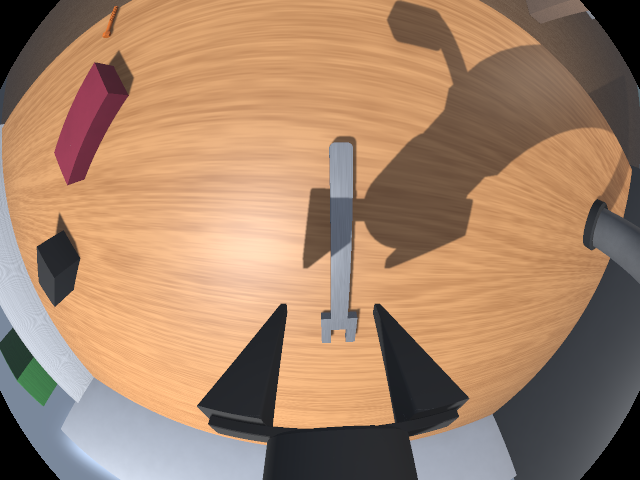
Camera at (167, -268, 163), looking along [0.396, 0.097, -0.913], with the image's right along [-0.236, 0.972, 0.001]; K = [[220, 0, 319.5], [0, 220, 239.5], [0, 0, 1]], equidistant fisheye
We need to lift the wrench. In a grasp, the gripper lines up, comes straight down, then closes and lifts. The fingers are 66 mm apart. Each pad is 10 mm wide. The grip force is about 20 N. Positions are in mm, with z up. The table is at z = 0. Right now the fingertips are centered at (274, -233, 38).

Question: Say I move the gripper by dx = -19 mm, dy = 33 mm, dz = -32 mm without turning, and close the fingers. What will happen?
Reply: A finger hits the wrench on the way in.

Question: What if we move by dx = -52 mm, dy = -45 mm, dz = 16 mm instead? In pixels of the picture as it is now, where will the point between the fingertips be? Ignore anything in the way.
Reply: (278, 243)

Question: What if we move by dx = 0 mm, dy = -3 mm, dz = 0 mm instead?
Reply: (327, 307)

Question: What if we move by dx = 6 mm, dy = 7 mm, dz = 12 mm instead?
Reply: (338, 327)

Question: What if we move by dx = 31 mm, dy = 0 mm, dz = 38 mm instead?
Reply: (321, 372)

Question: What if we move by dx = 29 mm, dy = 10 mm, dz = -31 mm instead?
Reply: (331, 310)

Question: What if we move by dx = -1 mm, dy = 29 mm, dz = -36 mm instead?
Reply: (360, 286)
